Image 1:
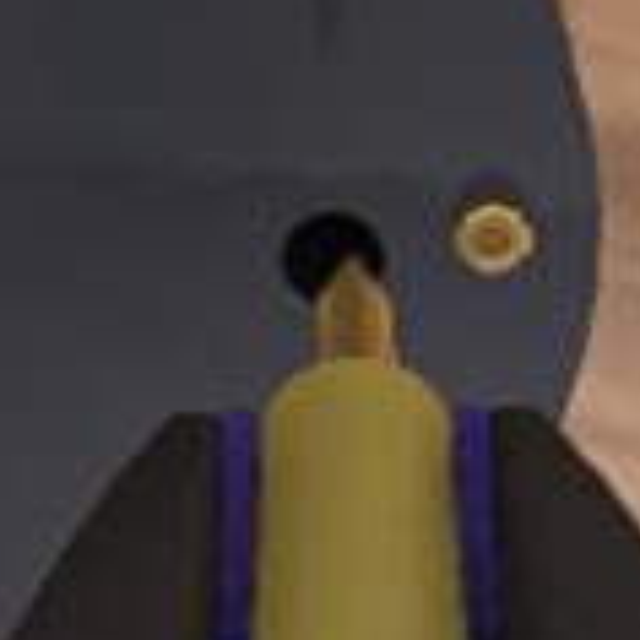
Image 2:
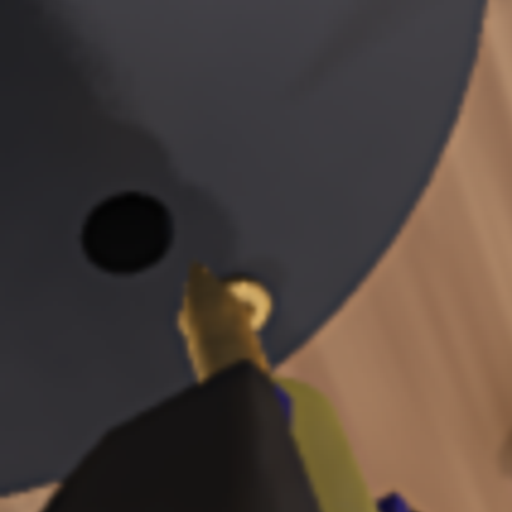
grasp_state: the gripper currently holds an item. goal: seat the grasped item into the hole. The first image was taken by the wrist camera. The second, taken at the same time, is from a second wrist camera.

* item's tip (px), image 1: (352, 259)
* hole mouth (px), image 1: (332, 259)
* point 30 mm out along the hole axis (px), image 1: (332, 479)
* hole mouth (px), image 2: (128, 234)
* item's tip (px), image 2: (194, 264)
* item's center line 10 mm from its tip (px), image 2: (221, 339)
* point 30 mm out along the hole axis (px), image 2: (215, 459)
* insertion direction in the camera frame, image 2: [-0.23, -0.59, 0.77]
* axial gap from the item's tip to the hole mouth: 0.0075 m
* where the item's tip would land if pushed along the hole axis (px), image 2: (173, 215)
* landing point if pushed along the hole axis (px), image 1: (351, 213)
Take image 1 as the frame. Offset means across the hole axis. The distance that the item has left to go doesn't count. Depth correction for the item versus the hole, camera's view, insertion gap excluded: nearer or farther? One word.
farther
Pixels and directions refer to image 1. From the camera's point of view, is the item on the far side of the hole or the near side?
The near side
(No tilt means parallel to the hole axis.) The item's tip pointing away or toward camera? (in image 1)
toward
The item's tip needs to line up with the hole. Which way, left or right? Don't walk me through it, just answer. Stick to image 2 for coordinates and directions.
left
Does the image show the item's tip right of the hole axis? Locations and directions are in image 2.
yes
